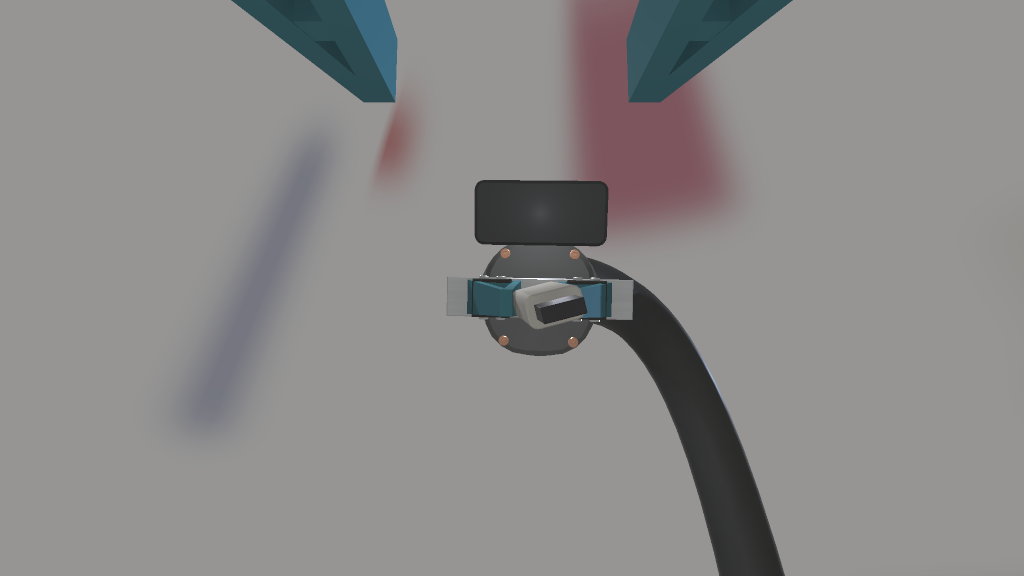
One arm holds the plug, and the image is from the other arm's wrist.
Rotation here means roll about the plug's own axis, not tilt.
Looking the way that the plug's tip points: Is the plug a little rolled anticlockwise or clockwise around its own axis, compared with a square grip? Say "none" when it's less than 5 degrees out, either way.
Clockwise
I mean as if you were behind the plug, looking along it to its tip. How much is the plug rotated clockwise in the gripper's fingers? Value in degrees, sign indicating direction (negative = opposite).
15
